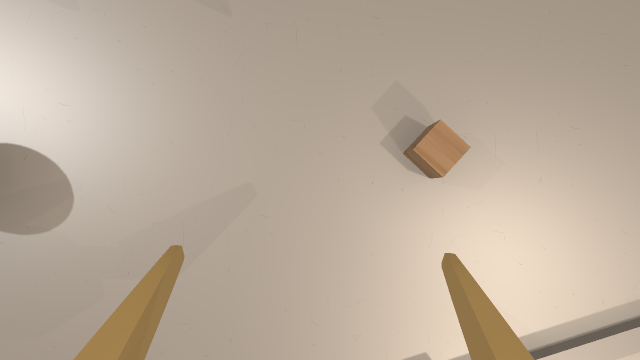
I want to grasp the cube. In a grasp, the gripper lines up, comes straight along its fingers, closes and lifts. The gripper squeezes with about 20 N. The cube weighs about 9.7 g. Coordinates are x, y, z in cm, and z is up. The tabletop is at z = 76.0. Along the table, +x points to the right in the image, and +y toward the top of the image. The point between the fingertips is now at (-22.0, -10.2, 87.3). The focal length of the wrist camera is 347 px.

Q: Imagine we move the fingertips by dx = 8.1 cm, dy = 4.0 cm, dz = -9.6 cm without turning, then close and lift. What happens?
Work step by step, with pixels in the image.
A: Open fingertips: (369, 159) and (513, 164)
Their height above the table: 1.7 cm
Way in: clear.
The fingers overlap it by 1.2 cm from their tips.
They meet a corner or a slope.
That's too steep for friction to hold.
Answer: It slips out as the fingers close.

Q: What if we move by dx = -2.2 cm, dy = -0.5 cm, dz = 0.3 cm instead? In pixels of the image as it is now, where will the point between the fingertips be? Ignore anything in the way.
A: (249, 271)

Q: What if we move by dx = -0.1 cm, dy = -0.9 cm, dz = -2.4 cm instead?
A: (311, 265)
